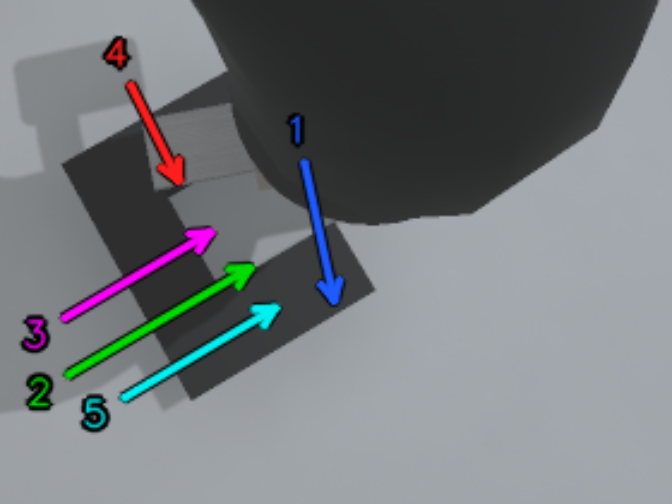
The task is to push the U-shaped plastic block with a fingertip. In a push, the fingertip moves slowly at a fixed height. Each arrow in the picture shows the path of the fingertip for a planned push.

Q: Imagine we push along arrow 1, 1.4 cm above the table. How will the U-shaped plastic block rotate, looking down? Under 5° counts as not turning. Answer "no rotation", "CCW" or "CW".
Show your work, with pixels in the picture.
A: The push goes from (304, 162) to (334, 300).
In the picture, it goes mostly down.
The center of mass is at (204, 235).
The push's line passes right of the center of mass.
Pushing down, right of the center of mass, turns it clockwise.
Answer: CW
